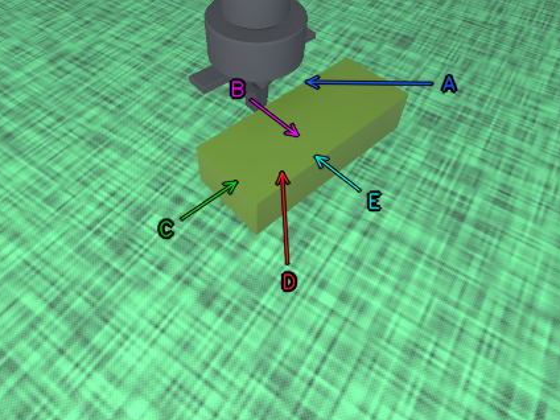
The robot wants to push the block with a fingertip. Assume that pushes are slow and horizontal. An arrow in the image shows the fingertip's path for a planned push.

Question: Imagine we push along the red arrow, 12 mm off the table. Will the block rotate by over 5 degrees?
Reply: Yes
